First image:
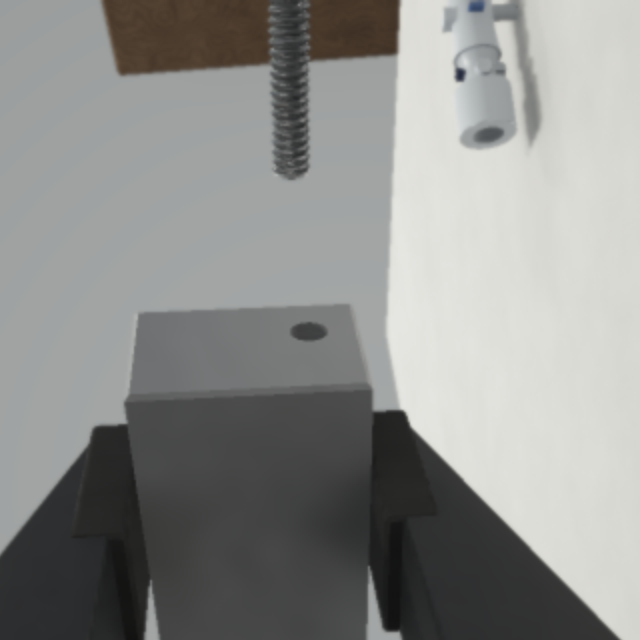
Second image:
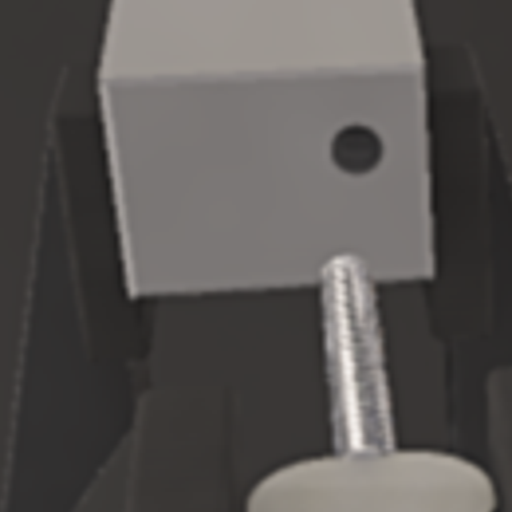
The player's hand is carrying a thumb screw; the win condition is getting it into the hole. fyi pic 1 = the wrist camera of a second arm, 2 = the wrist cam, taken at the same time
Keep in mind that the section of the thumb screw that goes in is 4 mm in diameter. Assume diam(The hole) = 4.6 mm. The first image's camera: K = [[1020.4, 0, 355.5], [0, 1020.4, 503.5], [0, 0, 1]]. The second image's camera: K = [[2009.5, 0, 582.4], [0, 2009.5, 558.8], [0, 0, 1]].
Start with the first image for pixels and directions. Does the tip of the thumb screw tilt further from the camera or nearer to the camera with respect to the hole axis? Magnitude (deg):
Further, 1.1 deg
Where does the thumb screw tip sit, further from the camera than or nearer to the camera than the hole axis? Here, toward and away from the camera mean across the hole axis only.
Nearer
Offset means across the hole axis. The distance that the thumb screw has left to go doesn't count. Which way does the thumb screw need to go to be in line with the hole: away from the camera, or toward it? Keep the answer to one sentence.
It needs to go away from the camera.
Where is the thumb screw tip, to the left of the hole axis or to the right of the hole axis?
Left
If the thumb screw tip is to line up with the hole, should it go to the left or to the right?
Right
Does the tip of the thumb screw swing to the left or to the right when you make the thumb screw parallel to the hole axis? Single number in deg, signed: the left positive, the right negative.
-0.7
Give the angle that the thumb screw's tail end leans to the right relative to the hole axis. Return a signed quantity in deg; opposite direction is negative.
0.7
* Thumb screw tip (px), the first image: [291, 173]
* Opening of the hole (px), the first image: [308, 331]
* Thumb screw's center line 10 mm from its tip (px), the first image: [289, 72]
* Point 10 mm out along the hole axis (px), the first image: [307, 251]
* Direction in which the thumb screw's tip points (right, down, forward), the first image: [-0.02, 0.78, 0.62]
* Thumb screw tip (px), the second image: [347, 277]
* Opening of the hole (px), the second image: [356, 150]
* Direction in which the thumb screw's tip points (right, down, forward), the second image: [-0.14, -0.57, 0.81]
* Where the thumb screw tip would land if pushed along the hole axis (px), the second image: [339, 176]
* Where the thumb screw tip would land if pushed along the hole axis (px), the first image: [295, 341]
